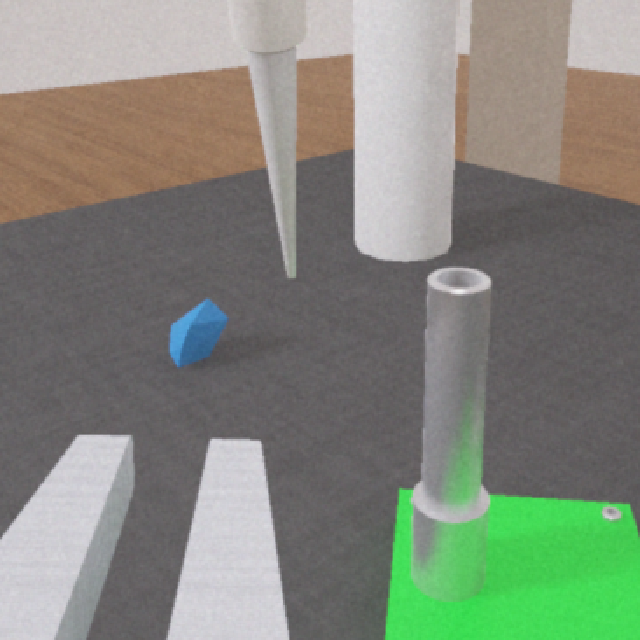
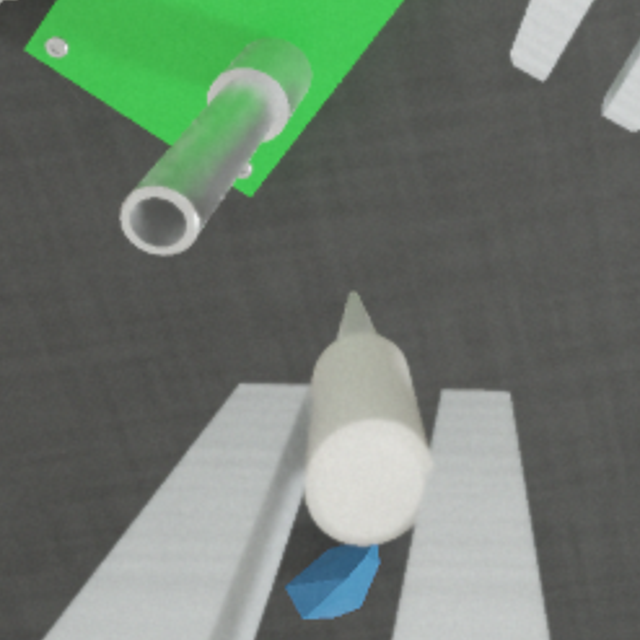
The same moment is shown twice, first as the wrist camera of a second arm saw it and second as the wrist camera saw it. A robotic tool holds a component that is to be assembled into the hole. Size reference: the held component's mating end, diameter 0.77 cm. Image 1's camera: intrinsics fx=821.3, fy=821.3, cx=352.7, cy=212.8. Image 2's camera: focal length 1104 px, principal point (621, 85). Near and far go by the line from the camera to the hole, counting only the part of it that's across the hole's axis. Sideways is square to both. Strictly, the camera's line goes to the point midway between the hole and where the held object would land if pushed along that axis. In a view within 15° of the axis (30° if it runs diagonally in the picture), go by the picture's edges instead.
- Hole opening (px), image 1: (459, 278)
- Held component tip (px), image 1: (291, 275)
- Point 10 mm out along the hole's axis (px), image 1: (461, 231)
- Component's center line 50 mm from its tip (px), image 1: (270, 41)
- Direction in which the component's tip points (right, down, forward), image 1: [0.01, 0.75, 0.66]
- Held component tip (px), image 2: (353, 296)
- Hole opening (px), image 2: (158, 222)
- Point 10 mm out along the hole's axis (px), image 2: (134, 252)
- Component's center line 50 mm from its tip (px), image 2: (360, 376)
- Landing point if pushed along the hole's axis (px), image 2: (357, 285)
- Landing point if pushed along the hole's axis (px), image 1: (292, 292)

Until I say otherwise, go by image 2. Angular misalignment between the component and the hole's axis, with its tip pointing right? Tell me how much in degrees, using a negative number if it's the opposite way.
-1

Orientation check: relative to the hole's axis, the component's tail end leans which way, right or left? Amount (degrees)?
Right, 1°

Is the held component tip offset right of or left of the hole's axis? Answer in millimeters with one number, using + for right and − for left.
32.9

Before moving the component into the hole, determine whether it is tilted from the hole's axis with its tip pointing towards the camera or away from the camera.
Away

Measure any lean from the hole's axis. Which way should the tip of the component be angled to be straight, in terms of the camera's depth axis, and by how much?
Toward the camera, 23°
